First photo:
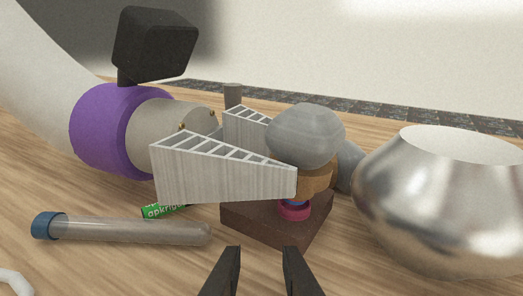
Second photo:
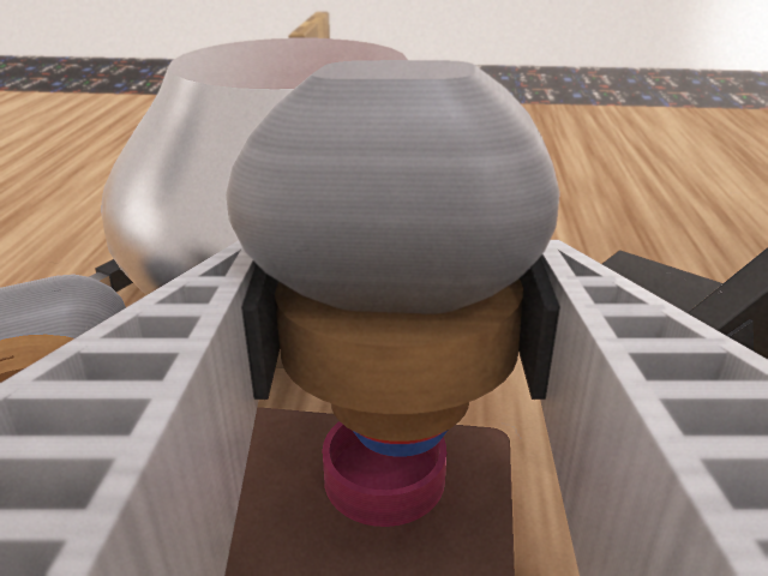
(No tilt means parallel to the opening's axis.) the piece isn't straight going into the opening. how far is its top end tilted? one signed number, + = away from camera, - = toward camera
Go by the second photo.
+5.0°
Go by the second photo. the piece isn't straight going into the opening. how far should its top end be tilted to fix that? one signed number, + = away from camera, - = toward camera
-5.0°
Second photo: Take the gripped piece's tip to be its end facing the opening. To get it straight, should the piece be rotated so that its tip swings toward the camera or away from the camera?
Away from the camera
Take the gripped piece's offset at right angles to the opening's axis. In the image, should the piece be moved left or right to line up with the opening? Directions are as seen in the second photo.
Left
